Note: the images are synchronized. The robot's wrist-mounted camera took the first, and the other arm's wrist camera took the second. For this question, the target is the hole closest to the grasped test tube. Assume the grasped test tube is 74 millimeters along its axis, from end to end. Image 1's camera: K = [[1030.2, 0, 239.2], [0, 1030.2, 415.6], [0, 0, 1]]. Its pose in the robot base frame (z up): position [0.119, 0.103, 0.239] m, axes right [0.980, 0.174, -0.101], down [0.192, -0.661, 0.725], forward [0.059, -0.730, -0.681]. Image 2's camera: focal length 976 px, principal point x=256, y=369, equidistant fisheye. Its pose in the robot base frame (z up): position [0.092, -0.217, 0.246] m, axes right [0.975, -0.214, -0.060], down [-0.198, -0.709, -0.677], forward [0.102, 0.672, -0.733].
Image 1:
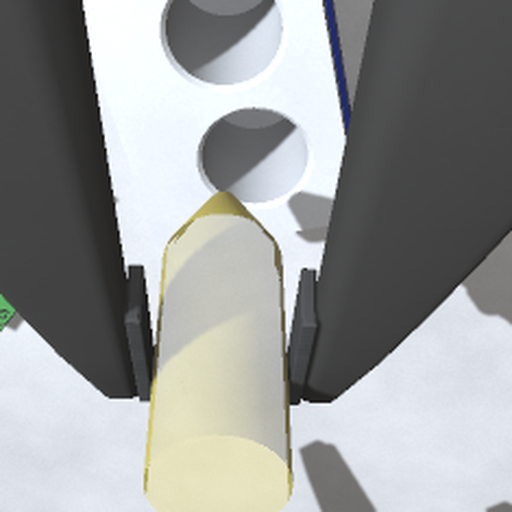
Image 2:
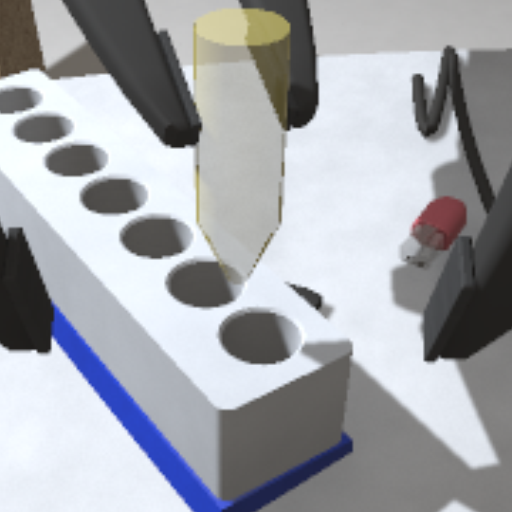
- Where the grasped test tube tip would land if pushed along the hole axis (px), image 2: x=237, y=333

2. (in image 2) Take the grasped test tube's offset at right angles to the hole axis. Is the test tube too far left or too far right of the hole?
left

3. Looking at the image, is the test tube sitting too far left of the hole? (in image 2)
Yes
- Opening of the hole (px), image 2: x=261, y=334
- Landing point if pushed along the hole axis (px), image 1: x=224, y=148

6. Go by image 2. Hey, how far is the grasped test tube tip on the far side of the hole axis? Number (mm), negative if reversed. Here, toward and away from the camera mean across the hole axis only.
0.1
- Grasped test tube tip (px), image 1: x=223, y=203
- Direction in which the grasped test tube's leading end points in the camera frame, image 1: [0.00, -0.71, 0.70]
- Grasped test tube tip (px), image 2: x=237, y=277
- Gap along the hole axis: 20.6 mm
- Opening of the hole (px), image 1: x=254, y=160
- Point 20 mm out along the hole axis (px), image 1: x=255, y=213
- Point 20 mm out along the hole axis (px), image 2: x=263, y=280

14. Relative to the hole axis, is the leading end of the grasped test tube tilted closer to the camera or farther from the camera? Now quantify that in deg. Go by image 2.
0°
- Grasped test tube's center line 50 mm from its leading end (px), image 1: x=220, y=374
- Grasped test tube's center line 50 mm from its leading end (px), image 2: x=240, y=117

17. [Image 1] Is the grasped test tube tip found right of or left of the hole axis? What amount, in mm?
Left, 6.5 mm

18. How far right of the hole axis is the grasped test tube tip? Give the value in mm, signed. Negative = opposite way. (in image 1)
-6.5

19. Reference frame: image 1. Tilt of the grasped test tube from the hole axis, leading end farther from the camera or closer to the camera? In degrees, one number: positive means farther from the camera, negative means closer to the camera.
0
